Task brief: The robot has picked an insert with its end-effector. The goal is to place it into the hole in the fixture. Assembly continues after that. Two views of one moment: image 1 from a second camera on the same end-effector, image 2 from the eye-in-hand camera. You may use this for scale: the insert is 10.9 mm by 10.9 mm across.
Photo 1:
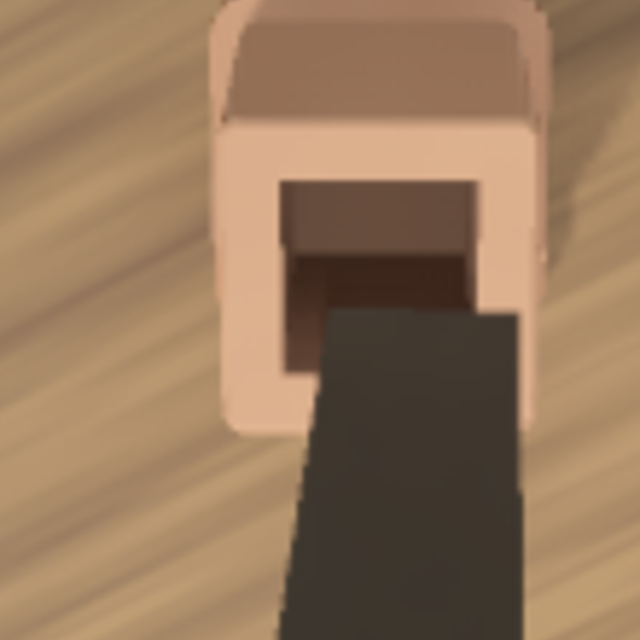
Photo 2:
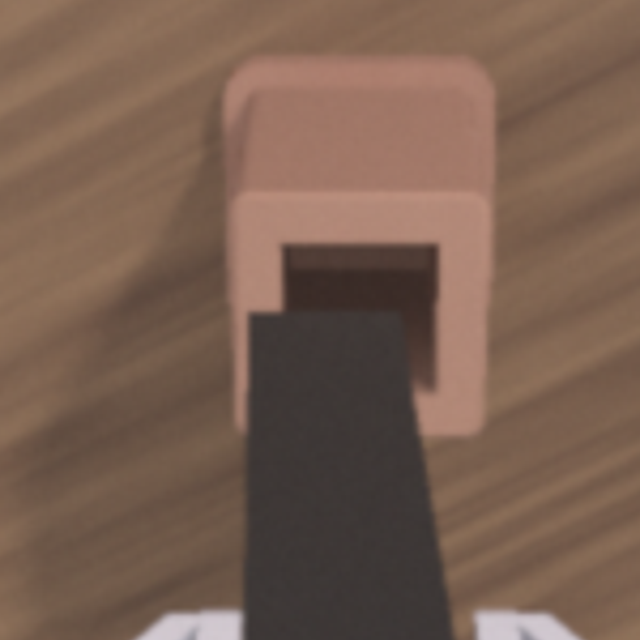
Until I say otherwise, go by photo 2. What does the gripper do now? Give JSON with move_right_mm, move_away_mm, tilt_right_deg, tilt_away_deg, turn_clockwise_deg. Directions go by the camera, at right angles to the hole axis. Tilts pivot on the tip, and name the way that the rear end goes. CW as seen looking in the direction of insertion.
{"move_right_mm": 2.6, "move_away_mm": 2.0, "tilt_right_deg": -2, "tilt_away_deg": 2, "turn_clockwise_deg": 0}
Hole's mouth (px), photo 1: (379, 279)
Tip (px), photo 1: (424, 402)
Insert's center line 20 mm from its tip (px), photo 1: (416, 517)
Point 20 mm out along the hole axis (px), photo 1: (379, 359)
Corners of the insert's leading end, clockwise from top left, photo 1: (328, 309), (520, 310), (516, 493), (330, 492)
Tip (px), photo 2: (324, 385)
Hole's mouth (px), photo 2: (359, 319)
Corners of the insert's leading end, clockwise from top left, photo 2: (247, 311), (400, 310), (399, 456), (249, 458)
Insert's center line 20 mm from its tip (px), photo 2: (330, 472)
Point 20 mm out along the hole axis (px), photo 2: (359, 402)
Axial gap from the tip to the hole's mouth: 22.0 mm
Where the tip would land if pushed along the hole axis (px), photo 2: (327, 294)
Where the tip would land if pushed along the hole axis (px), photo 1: (420, 310)
